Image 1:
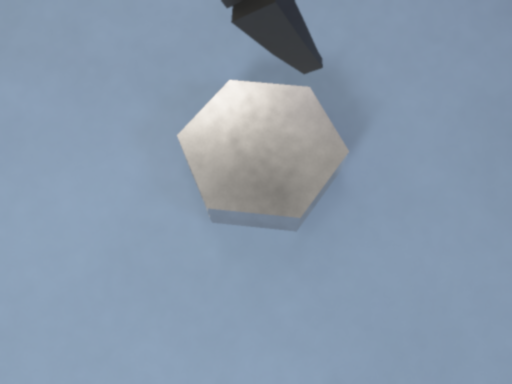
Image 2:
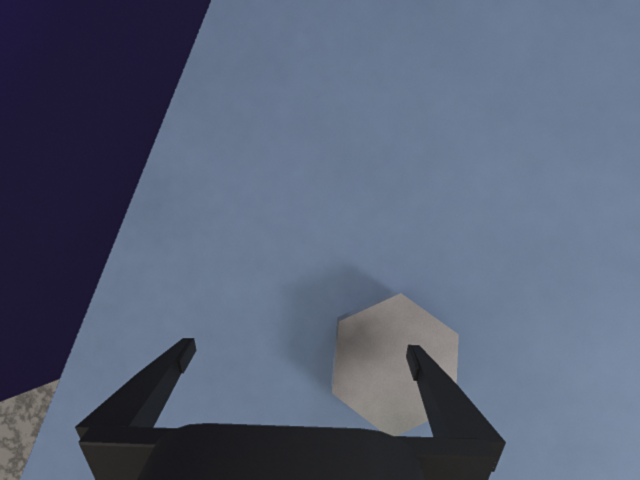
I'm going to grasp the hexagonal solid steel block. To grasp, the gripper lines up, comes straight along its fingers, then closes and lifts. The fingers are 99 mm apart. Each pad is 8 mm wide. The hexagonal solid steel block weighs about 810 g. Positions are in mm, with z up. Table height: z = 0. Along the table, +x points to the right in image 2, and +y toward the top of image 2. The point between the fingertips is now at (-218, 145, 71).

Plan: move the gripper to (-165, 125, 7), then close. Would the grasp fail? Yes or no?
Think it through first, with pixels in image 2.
Open fingertips: (313, 353) and (460, 357)
Their height above the table: 7 mm
Way in: clear.
The fingers overlap it by 17 mm from their tips.
Width at the pads: 77 mm
Once gripped, the pads press on it head-on.
Weight: about 810 g
Center of mass: (392, 359)
The pads can hold that.
Answer: No

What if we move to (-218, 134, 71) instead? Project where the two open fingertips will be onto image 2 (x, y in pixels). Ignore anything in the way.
(194, 368) and (407, 375)

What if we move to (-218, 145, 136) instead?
(84, 401) and (480, 415)

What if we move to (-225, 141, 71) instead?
(182, 351) and (393, 358)

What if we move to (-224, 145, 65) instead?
(190, 340) and (391, 347)

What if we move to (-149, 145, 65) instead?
(342, 341) and (546, 347)

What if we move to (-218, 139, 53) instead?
(210, 346) and (396, 352)

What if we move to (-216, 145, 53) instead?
(214, 336) and (400, 341)

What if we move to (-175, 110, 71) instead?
(287, 423) and (506, 430)
